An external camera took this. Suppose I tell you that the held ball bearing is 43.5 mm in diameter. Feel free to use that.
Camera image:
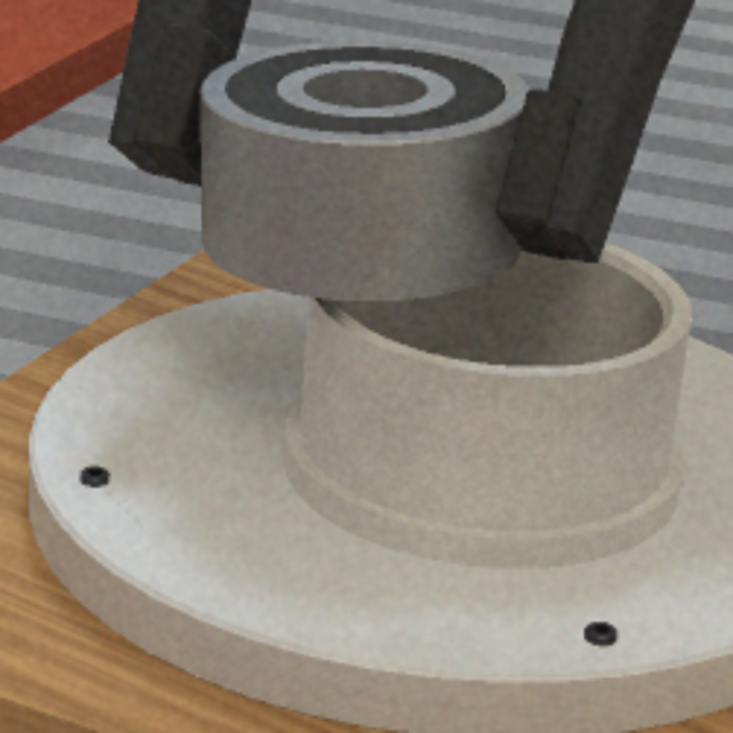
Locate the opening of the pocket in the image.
(500, 292)
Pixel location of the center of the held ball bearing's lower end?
(362, 239)
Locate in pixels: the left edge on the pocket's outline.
(337, 277)
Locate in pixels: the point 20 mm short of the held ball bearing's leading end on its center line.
(365, 96)
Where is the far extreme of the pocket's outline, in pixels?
(502, 230)
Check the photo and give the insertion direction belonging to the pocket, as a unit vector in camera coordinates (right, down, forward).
[-0.06, 0.87, 0.48]
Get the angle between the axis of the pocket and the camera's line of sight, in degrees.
67 degrees
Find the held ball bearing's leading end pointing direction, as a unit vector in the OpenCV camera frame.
[0.00, 0.89, 0.46]
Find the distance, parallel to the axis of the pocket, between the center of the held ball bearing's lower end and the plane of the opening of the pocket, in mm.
3 mm
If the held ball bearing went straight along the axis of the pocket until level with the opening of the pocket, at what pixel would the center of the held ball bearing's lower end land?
(360, 262)
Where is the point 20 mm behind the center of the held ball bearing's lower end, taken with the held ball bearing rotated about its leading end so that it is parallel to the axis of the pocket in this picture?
(373, 98)
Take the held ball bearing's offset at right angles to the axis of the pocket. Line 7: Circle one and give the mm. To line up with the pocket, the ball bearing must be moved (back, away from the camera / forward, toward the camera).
Forward, toward the camera, 6 mm
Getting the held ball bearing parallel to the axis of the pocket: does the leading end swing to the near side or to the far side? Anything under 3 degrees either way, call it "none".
none
